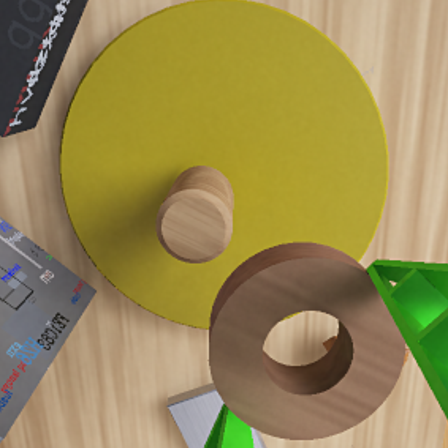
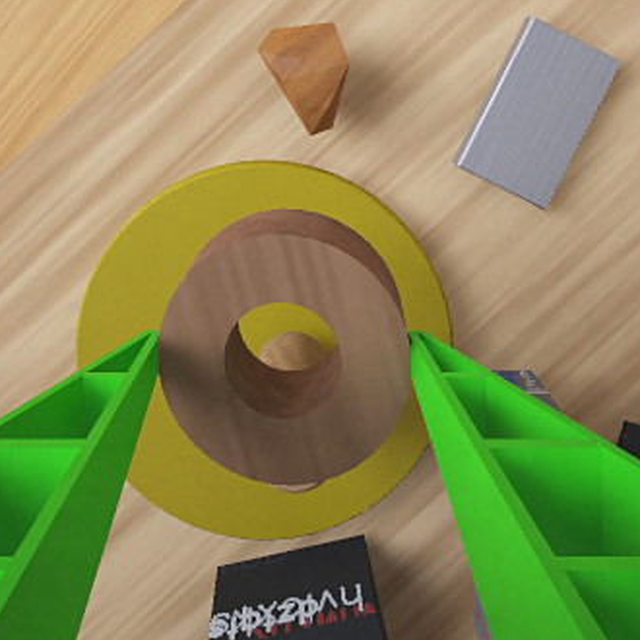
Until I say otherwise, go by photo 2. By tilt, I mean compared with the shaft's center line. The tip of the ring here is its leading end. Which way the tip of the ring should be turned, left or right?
It should be turned to the left.

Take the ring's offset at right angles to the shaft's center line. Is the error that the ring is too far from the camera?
No

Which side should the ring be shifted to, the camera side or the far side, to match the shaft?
The far side, 39.7 mm.
